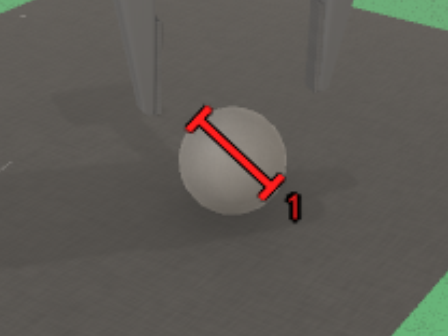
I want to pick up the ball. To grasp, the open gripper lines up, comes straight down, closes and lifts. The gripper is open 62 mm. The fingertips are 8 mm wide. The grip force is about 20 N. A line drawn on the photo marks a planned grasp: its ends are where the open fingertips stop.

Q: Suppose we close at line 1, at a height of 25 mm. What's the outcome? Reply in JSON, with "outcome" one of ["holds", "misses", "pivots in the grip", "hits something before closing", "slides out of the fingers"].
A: {"outcome": "holds"}
